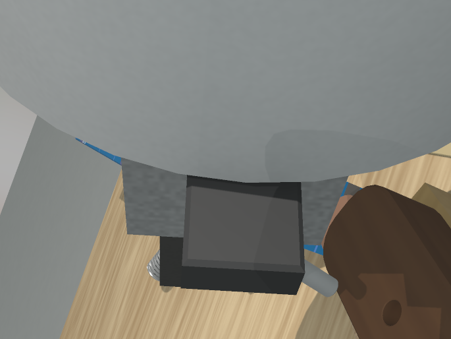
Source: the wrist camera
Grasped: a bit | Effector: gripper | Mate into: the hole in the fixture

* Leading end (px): (332, 288)
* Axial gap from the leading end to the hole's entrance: 20.5 mm
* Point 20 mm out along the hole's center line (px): (325, 290)
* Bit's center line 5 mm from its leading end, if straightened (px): (314, 282)

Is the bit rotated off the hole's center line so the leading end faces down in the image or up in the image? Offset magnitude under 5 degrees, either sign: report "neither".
Down

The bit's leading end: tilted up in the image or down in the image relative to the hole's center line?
Down
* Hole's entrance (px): (391, 312)
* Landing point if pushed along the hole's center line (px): (400, 311)

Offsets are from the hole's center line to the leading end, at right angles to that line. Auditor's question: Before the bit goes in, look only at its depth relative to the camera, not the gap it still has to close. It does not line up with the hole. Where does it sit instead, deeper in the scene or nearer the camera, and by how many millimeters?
Nearer the camera, 2.7 mm
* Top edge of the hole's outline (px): (395, 300)
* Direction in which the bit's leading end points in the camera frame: [0.79, 0.50, 0.36]
